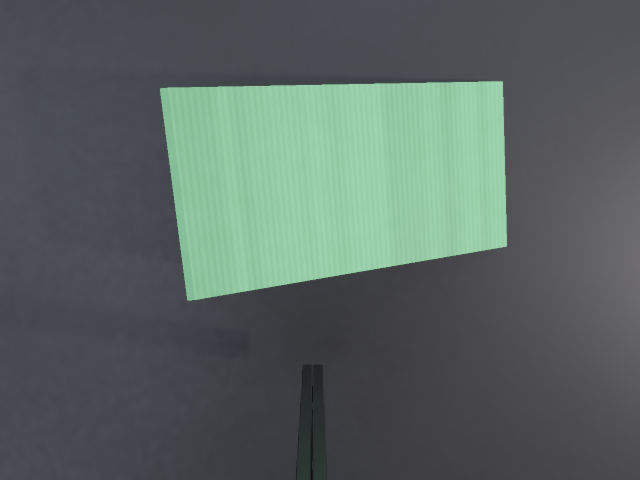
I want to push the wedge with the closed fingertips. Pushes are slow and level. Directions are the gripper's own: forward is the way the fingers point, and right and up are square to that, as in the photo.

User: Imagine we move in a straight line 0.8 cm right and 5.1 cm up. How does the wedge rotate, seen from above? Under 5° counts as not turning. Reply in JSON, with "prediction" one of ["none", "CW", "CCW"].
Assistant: {"prediction": "CCW"}

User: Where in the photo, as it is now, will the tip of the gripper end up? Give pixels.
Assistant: [338, 217]

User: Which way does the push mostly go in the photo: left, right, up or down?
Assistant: up

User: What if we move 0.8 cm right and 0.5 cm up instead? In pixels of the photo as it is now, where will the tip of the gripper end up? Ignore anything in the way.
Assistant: [338, 363]

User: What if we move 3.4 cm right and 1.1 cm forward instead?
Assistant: [413, 362]

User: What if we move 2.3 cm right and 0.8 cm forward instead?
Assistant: [381, 367]
